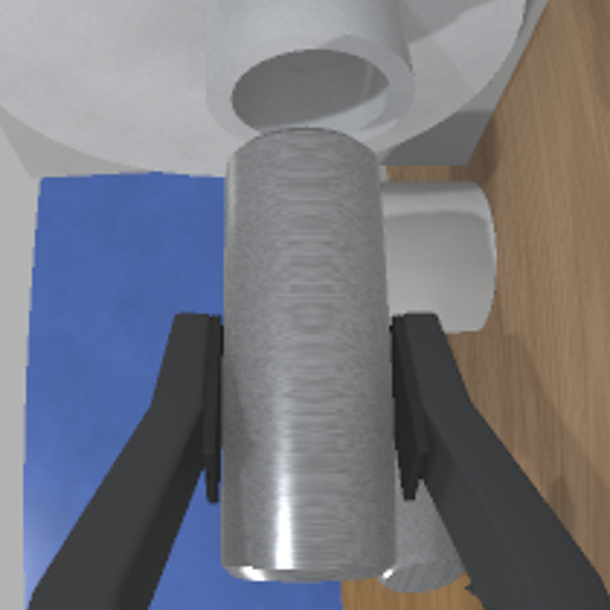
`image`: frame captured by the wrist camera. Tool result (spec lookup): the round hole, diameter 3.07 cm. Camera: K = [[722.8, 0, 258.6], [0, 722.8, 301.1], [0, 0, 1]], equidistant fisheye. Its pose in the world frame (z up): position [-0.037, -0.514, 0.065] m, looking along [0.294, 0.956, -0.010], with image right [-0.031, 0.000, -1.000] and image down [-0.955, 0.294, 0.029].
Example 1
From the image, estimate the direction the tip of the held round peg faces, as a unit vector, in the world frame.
[1.00, 0.00, -0.03]
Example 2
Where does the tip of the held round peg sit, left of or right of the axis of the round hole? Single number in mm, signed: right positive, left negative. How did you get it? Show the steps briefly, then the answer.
Tip at (302, 160), round hole at (311, 98)
Gap along the axis ≈ 11.1 mm
Pushed straight in, it lands at (299, 112)
Its miss has a component of 13.0 px left
Scale that way ≈ 5.14 px/mm
Offset = 13.0 / 5.14 = 2.5 mm
=> -2.5
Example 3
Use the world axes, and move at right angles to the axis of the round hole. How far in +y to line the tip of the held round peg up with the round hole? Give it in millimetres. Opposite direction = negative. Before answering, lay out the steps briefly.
Move right ≈ 2.5 mm, along [0.00, -0.10, -1.00]
Move away from the camera ≈ -4.5 mm, along [-0.03, 0.99, -0.10]
y: 2.5 × -0.1 + -4.5 × 0.99 = -4.7 mm
=> -4.7
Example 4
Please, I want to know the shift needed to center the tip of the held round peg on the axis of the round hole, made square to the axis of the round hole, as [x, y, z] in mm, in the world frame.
[0.1, -4.7, -2.1]
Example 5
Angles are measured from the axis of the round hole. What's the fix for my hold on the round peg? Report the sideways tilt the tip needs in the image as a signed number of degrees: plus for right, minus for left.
-2°
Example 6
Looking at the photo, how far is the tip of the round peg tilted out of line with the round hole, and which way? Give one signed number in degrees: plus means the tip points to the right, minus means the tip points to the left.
2°
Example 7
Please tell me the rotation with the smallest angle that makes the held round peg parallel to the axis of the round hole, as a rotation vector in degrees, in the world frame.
[0, -2, 2]
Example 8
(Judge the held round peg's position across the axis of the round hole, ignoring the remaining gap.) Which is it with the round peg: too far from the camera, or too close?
Too far from the camera, 4.5 mm.
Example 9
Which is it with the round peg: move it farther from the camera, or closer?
Move it closer to the camera, 4.5 mm.
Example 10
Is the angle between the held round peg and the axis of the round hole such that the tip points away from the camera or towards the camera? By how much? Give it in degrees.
Towards, 2°
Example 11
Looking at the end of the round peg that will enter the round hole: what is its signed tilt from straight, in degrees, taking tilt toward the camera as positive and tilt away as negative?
2°
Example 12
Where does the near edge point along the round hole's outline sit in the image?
(308, 49)
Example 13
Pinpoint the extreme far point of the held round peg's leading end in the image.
(304, 189)
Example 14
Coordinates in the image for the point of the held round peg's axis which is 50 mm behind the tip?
(307, 425)
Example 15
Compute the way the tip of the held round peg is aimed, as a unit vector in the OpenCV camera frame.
[0.00, -0.96, 0.29]
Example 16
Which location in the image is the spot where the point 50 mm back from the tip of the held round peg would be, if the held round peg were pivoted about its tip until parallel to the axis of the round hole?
(317, 424)
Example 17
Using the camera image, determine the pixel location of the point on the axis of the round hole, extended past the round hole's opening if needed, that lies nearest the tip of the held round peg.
(315, 147)
